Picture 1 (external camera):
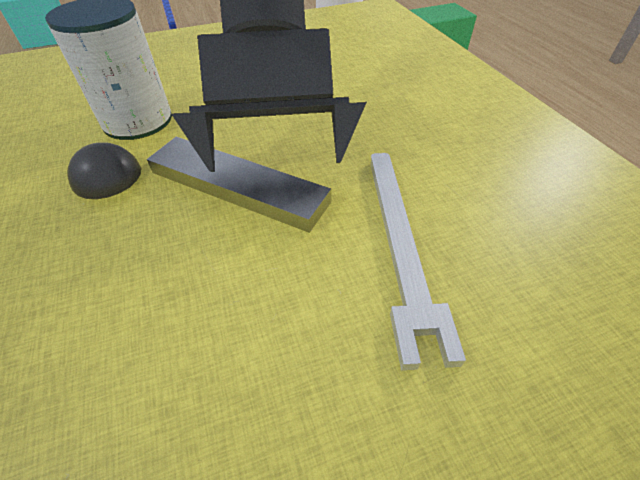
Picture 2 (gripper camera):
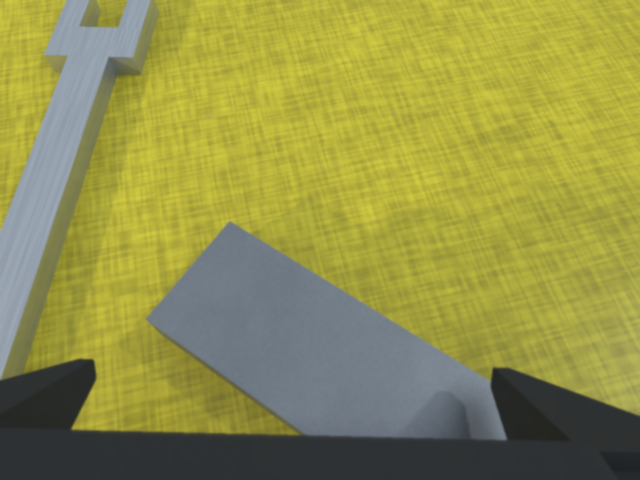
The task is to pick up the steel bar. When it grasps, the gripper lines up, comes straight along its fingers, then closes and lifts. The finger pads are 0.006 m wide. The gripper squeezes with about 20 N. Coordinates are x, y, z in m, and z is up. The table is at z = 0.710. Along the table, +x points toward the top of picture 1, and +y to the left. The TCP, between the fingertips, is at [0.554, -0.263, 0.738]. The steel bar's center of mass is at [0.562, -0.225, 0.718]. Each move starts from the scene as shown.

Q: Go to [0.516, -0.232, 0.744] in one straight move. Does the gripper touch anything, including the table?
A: No

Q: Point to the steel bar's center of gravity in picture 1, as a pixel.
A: [236, 180]

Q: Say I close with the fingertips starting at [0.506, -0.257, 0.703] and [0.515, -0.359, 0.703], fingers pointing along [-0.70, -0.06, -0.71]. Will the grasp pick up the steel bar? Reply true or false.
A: false

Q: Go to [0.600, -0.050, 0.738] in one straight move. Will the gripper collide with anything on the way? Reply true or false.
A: true
